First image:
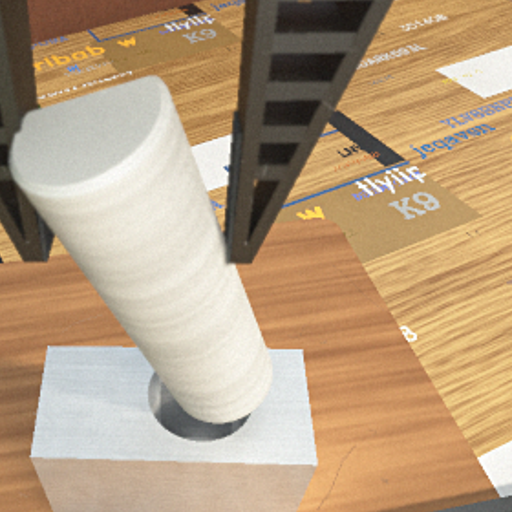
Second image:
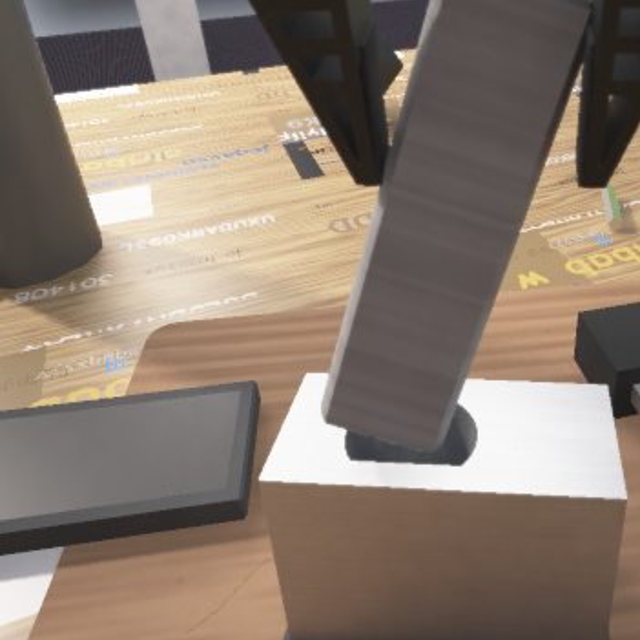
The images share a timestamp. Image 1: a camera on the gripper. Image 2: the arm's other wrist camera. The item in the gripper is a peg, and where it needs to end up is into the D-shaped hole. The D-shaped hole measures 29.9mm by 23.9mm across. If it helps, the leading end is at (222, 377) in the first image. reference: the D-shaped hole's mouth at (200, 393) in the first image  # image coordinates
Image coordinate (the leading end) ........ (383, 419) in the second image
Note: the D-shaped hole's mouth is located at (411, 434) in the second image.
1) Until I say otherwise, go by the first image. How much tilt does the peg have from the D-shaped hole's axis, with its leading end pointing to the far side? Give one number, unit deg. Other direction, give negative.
8
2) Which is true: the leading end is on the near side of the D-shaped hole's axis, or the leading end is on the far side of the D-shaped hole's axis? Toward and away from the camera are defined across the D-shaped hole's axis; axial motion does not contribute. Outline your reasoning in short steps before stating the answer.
The first image: leading end at (222, 377), D-shaped hole at (200, 393)
The second image: leading end at (383, 419), D-shaped hole at (411, 434)
Let g be the gap along the axis, d the offset away from the first image's camera, and s the offset to the right in the first image
s ≈ 5.5 mm
In the first image it looks 5.0 mm out along the axis: 0.51 g + 0.86 d - 0.03 s = 5.0
In the second image it looks 3.6 mm out along the axis: 0.74 g - 0.64 d + 0.19 s = 3.6
Solving: g = 5.7 mm, d = 2.6 mm
Final answer: Far side
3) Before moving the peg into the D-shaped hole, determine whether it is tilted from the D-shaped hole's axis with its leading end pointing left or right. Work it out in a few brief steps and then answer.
Leading end at (222, 377)
50 mm back along its center line: (167, 275)
If it were straight, that would be at (238, 251)
The difference has a component of 67.8 px left
At about 4.76 px/mm, that's 67.8 / 4.76 = 14.2 mm
Its back end leans asin(14.2 / 50) = 16° that way, so its leading end points right
Final answer: Right
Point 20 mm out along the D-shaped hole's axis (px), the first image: (203, 353)
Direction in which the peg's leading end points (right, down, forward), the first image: [0.36, 0.49, 0.80]
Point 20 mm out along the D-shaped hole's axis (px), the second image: (407, 361)
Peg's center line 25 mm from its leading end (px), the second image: (413, 323)
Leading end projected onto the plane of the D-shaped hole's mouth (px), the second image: (384, 439)
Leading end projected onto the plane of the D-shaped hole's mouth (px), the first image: (220, 387)
